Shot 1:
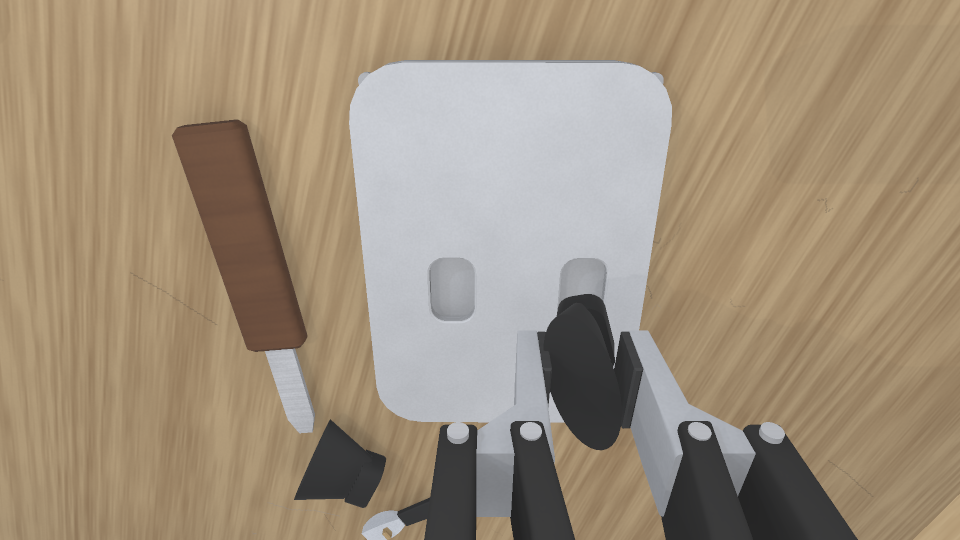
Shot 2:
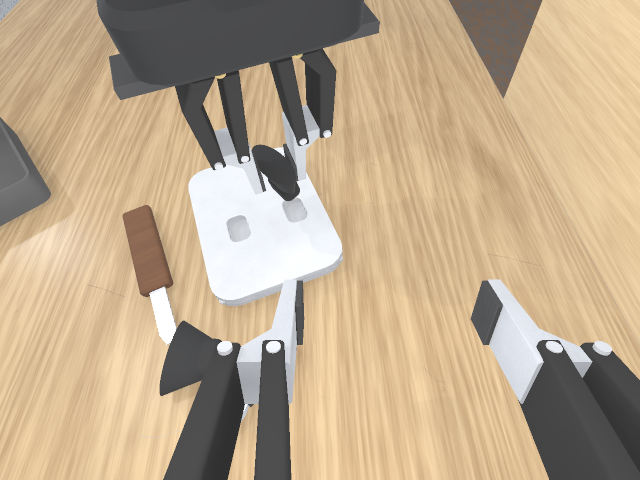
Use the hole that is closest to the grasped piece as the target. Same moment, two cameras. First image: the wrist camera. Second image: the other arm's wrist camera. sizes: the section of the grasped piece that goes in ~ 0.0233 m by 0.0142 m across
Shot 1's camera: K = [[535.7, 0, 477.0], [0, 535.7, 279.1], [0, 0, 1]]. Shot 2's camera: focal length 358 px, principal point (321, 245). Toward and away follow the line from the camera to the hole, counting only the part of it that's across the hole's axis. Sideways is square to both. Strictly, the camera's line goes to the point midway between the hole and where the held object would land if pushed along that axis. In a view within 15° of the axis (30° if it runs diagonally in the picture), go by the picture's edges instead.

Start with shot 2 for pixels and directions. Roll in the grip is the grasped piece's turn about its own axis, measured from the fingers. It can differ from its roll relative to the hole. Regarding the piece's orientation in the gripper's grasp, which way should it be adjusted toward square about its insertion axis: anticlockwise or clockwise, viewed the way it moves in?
Clockwise

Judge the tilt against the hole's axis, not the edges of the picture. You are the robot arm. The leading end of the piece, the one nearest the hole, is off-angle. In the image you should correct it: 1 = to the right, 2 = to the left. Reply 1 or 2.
2

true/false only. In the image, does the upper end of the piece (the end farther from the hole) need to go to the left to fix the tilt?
false

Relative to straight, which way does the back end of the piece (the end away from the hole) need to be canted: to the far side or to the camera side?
Far side

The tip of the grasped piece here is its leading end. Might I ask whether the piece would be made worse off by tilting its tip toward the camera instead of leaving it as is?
No

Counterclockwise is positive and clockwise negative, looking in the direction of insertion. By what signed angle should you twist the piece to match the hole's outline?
-18°

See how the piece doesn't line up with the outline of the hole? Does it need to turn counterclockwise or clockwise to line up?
clockwise

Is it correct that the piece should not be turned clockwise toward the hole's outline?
No

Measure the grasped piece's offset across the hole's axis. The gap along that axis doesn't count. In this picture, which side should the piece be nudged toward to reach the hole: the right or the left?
It should be nudged toward the right.
